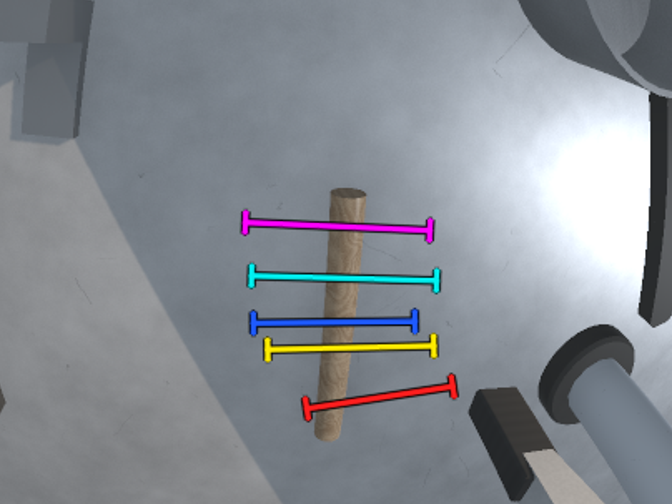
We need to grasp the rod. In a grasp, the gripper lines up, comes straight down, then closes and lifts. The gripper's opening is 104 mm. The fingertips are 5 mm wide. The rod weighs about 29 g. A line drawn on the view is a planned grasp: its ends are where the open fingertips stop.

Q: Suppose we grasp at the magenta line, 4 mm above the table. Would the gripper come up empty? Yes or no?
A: No
